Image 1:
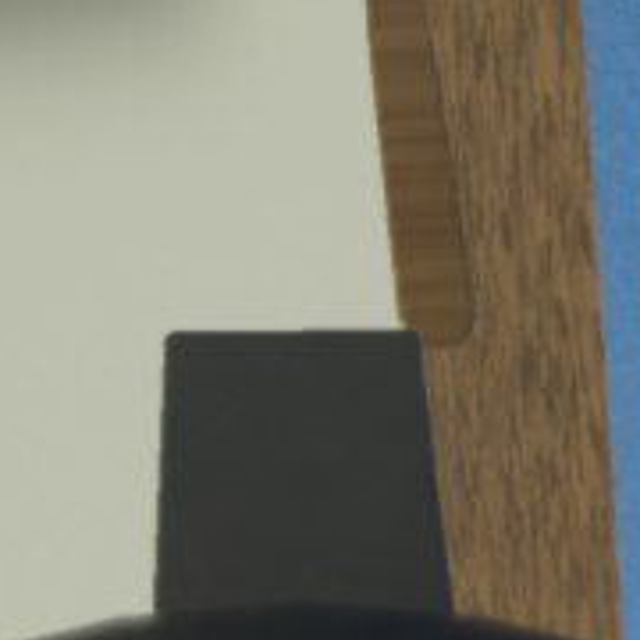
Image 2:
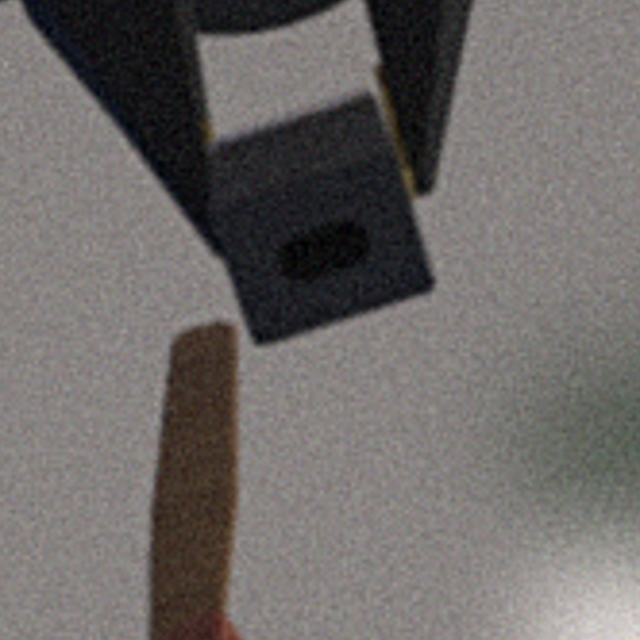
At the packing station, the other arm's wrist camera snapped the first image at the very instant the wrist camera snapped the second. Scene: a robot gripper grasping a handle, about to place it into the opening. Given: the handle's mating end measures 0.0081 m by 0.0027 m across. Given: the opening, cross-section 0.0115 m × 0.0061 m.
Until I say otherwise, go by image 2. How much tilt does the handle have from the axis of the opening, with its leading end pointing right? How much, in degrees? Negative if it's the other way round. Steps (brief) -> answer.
Leading end at [205, 330]
50 mm back along its center line: [196, 472]
If it were straight, that would be at [201, 487]
The difference has a component of 3.3 px left
At about 10.63 px/mm, that's 3.3 / 10.63 = 0.3 mm
Its tail end leans asin(0.3 / 50) = 0° that way
=> 0

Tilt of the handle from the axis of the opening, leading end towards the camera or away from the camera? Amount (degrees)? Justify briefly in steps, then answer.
If it were straight, the handle would be seen about 17° from end-on
It's seen about 15° from end-on
Its tail end leans 17 - 15 = 2° towards the camera, so its leading end points away from the camera
=> 2 deg away

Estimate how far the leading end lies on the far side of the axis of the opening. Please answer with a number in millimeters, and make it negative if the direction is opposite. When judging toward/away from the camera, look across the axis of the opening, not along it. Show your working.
Image 2: leading end at [205, 330], opening at [323, 252]
Image 1: leading end at [440, 343], opening at [290, 403]
Let g be the gap along the axis, d the offset away from image 2's camera, and s the offset to the right in image 2
s ≈ -14.6 mm
In image 2 it looks 6.4 mm out along the axis: 0.26 g + 0.96 d + 0.11 s = 6.4
In image 1 it looks 5.5 mm out along the axis: 0.64 g - 0.75 d - 0.16 s = 5.5
Solving: g = 11.2 mm, d = 5.3 mm
=> 5.3
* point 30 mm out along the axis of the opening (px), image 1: [283, 224]
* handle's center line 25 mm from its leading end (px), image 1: [420, 198]
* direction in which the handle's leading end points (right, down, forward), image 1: [0.03, 0.73, -0.68]
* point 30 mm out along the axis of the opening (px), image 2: [336, 325]
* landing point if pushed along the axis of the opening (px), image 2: [206, 304]
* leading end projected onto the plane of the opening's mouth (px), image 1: [450, 414]
